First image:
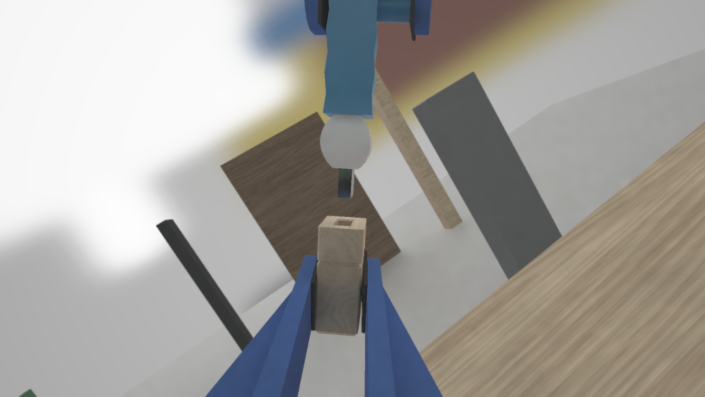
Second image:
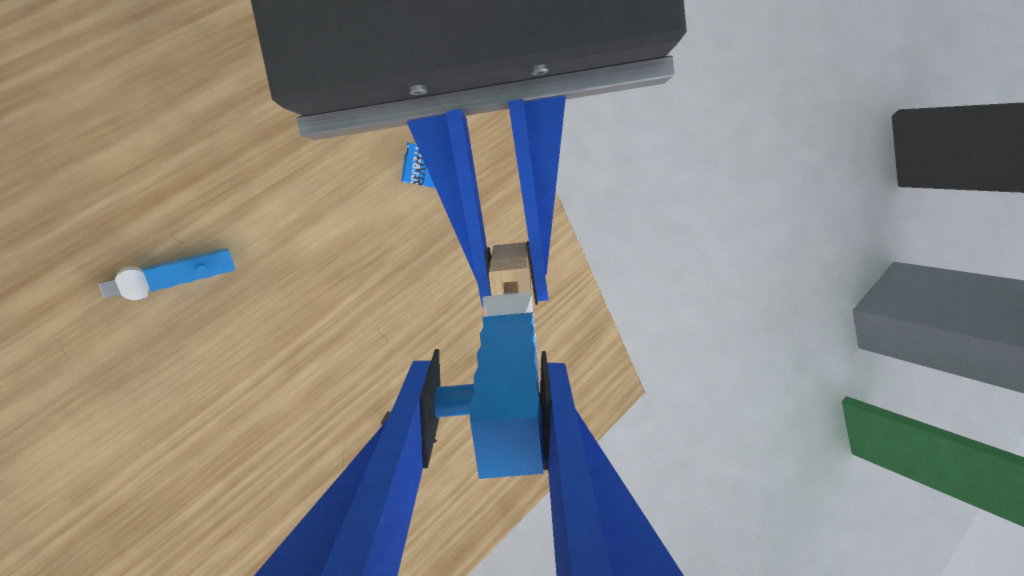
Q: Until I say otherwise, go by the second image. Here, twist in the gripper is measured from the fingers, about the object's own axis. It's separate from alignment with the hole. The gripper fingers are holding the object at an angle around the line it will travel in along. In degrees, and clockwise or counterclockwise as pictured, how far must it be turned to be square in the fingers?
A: 7 degrees, clockwise
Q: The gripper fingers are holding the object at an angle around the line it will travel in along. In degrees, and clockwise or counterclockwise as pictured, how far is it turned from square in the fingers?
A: 7 degrees, counterclockwise
